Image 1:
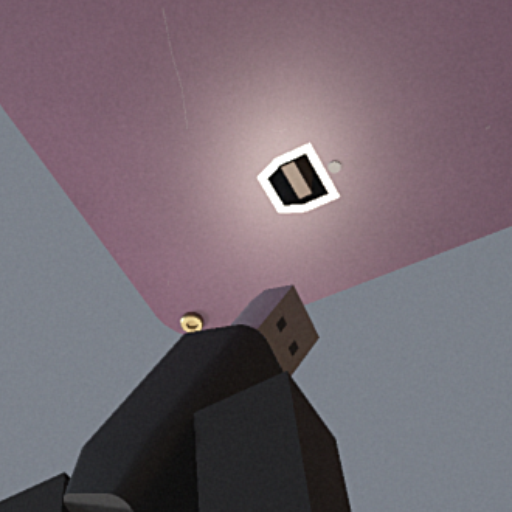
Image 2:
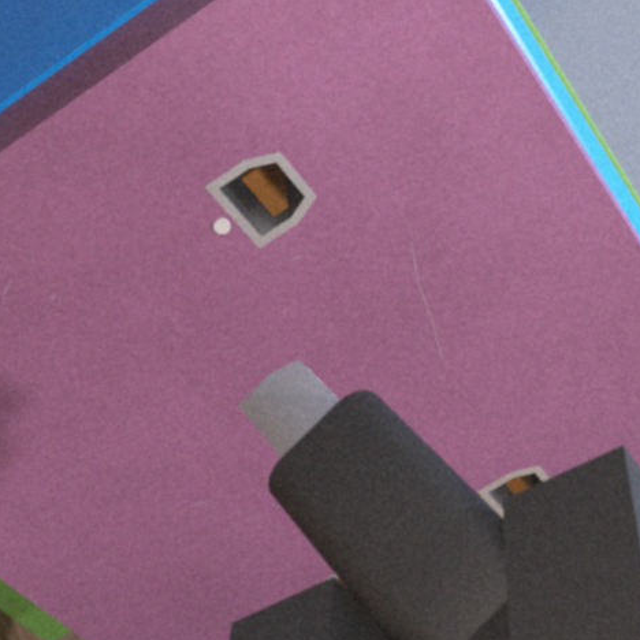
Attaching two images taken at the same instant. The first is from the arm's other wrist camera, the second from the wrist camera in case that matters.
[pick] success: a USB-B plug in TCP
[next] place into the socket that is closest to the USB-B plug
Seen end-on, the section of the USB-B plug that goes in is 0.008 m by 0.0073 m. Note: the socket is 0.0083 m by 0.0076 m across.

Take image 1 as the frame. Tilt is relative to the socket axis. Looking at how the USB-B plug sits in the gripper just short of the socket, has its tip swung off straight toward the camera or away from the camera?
Its tip has swung 2° toward the camera.
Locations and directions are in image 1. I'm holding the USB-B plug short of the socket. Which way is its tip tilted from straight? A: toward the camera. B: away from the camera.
A
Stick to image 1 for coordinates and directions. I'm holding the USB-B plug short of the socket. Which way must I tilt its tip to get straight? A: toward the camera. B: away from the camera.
B
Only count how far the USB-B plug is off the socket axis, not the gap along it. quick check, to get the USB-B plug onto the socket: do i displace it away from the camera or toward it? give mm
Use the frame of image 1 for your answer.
away from the camera, 3 mm
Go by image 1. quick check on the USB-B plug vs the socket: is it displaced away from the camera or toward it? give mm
toward the camera, 3 mm
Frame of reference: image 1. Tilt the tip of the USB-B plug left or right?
Left
